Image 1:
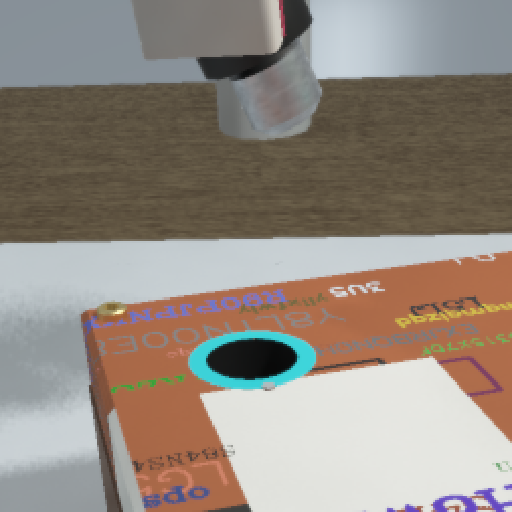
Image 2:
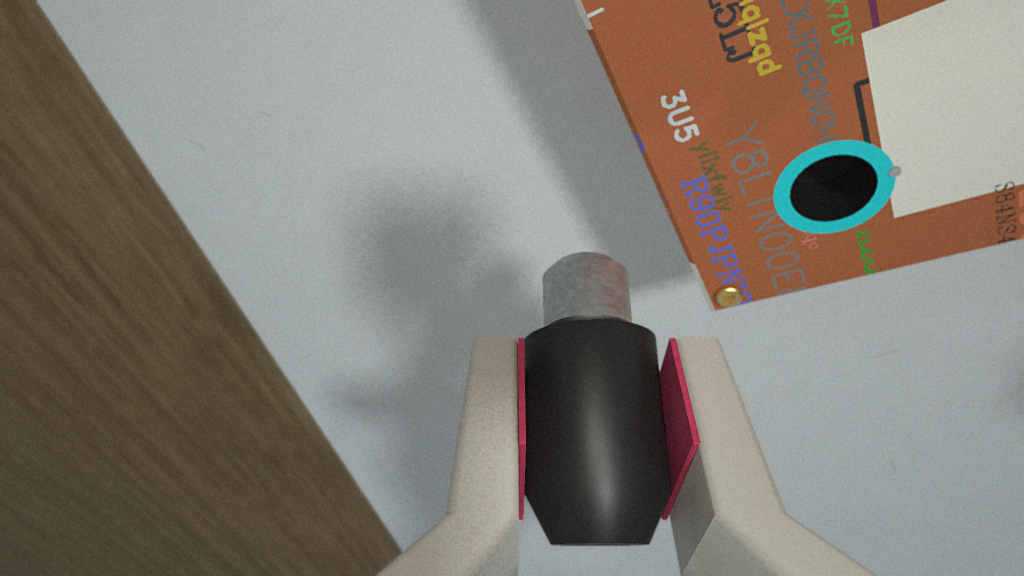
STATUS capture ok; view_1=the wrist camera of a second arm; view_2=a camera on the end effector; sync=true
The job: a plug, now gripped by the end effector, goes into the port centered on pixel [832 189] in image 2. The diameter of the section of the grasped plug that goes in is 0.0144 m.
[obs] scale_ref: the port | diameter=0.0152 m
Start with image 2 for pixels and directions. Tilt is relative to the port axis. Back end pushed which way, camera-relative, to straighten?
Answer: Toward the camera.
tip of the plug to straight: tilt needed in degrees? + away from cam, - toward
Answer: +24°
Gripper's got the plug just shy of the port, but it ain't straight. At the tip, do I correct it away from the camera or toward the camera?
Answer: Away
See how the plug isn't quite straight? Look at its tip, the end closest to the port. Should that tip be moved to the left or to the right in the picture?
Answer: Right
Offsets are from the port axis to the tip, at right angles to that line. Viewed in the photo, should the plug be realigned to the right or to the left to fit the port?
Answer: Right
